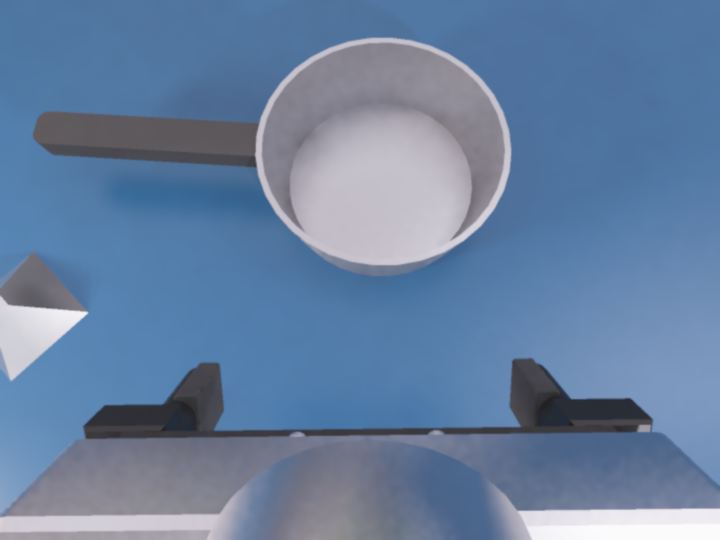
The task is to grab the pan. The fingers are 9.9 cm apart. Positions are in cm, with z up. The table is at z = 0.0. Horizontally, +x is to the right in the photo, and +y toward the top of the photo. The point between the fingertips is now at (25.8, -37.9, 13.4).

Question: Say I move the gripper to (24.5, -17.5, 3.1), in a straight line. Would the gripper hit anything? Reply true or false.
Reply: true

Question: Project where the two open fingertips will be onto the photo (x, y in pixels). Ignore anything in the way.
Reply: (269, 78) and (420, 75)

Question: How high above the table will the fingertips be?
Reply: 3.1 cm

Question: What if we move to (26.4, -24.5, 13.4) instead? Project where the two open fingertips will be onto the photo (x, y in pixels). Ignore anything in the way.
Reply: (261, 61) and (498, 56)

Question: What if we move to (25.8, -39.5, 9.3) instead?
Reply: (247, 433) and (485, 430)
